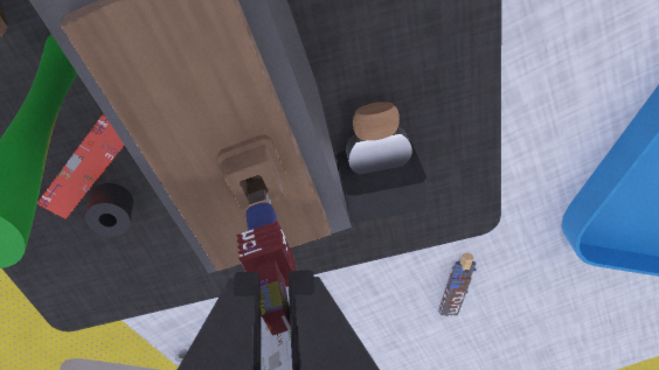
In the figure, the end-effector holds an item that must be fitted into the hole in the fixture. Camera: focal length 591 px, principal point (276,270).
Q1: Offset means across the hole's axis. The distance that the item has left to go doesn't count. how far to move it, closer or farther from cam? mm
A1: closer, 4.6 mm
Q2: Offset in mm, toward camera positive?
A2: -4.6 mm
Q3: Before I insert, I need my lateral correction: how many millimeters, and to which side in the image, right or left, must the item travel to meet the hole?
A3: 1.4 mm, left
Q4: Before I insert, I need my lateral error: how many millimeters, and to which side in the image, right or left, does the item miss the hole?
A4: 1.4 mm, right
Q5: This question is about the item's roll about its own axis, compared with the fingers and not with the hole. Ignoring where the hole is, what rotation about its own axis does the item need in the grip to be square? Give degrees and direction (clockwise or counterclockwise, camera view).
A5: 18° clockwise
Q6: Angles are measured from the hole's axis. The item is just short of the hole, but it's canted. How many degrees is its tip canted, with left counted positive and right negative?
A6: +3°
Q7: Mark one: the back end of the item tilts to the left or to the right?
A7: right
